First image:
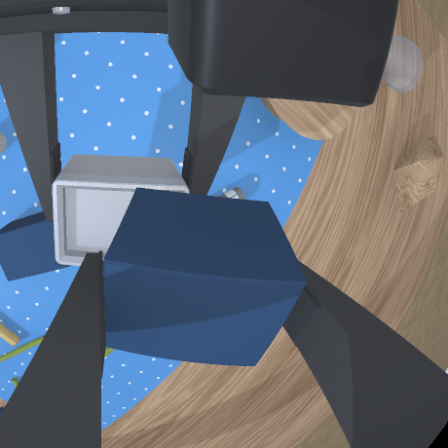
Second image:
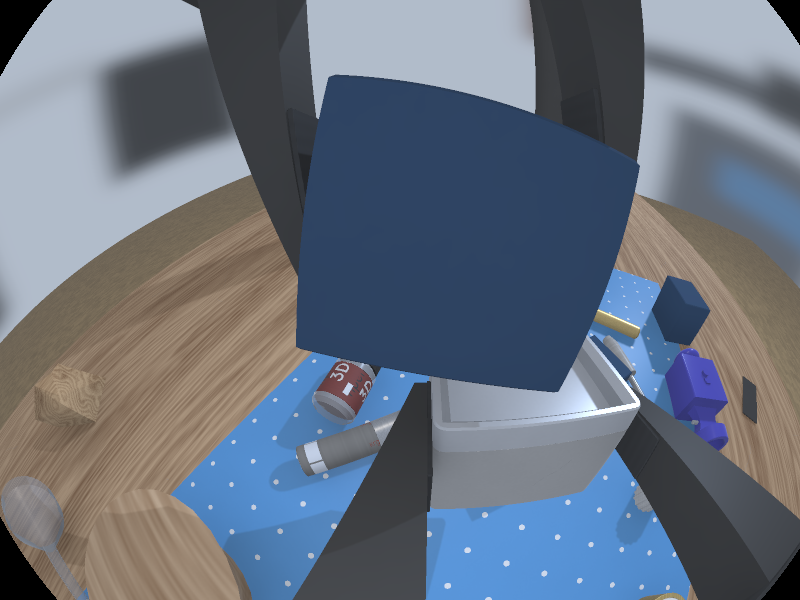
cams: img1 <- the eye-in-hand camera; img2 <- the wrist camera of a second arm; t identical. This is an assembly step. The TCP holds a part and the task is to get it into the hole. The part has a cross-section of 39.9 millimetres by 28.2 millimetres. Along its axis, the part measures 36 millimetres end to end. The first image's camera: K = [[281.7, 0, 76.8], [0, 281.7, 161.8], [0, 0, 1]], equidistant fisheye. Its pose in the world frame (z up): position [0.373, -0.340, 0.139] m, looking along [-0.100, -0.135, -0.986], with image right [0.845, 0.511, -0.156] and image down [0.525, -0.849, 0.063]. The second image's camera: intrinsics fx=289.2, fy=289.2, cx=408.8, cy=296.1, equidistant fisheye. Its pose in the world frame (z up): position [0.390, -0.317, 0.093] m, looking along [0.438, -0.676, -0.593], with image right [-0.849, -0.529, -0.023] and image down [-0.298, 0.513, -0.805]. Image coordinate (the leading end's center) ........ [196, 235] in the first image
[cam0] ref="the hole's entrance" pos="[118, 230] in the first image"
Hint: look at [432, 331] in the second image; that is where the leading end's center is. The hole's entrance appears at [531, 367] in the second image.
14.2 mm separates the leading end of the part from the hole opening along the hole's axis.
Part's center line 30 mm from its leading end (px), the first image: [194, 306]
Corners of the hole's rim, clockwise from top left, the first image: [61, 189], [179, 195], [168, 264], [63, 258]
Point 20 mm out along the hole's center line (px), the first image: [116, 263]
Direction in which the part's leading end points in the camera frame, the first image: [0.36, -0.30, 0.88]
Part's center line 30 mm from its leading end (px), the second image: [473, 161]
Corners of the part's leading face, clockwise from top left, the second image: [346, 285], [510, 318], [552, 392], [300, 349]
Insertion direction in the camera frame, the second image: [0.01, 0.92, 0.40]
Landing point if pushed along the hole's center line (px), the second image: [430, 389]
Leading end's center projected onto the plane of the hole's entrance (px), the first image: [187, 215]
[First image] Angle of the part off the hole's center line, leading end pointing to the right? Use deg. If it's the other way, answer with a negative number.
12
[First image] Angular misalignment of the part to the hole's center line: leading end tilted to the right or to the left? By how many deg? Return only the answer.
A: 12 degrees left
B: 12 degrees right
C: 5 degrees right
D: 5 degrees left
B
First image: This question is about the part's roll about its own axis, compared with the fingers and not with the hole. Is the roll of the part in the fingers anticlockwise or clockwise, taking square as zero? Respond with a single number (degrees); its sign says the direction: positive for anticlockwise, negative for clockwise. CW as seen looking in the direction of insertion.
1
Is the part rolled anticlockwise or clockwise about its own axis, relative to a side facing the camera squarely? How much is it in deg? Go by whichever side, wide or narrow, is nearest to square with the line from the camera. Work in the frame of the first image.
Clockwise, 11 degrees
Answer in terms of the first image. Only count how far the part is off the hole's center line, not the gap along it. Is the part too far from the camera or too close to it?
Too close to the camera, by 0.9 mm.
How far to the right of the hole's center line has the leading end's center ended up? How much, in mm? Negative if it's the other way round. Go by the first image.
25.4
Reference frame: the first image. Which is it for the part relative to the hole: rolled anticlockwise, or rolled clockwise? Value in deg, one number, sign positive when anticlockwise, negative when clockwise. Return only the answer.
0
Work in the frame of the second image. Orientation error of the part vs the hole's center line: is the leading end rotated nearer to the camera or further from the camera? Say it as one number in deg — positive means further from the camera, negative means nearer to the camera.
-5
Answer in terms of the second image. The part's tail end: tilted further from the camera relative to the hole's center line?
Yes
